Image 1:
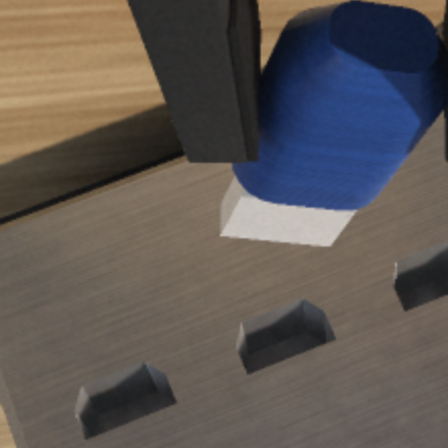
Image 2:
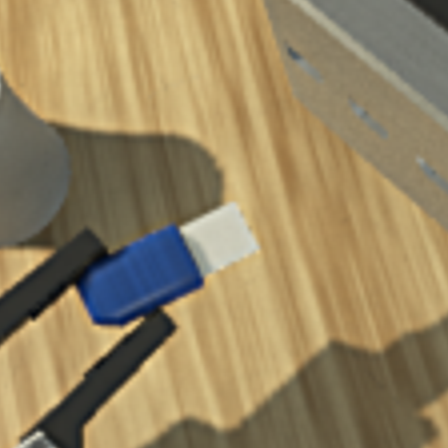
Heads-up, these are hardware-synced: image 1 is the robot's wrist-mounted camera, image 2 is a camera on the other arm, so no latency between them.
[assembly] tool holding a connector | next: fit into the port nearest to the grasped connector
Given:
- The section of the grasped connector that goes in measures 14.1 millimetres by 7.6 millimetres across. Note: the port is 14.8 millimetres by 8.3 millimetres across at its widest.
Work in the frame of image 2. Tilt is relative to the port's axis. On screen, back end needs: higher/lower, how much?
Lower, 16°
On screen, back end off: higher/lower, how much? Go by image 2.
Higher, 16°
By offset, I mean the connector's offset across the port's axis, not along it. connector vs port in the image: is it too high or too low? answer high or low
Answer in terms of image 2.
high
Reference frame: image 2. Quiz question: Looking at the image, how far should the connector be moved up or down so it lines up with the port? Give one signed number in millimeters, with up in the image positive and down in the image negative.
-1.1 mm
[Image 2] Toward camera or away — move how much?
1.6 mm toward the camera.
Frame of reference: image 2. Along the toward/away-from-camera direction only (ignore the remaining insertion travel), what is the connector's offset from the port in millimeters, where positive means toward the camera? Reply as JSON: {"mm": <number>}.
{"mm": -1.6}
